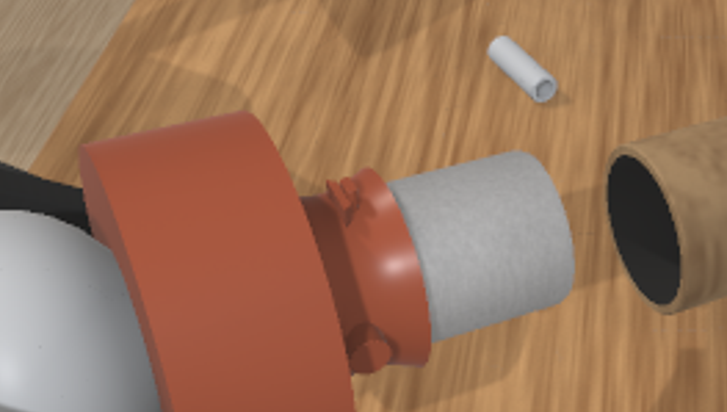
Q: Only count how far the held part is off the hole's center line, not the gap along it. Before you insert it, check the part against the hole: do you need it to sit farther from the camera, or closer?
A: Farther

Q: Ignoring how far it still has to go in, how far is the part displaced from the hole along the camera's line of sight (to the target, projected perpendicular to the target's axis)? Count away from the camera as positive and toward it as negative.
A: -4.9 mm

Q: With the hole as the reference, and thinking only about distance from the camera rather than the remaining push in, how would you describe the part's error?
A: Closer to the camera than the target

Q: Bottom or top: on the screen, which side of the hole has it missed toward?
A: top
